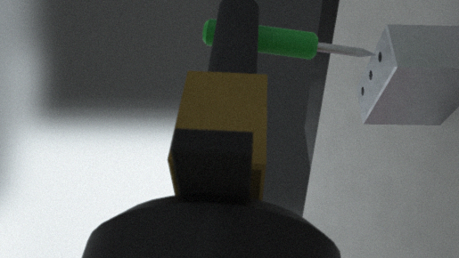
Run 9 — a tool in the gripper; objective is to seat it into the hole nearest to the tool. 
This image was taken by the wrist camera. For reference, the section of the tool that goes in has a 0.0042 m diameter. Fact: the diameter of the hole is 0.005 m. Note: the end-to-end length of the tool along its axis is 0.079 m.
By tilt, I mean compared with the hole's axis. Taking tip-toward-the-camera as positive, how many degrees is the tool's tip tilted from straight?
3 degrees
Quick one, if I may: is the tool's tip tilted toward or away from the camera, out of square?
Toward
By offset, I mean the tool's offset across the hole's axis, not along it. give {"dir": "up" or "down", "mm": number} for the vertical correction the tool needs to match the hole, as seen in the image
{"dir": "down", "mm": 1.1}
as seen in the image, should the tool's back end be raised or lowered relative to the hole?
it should be lowered.
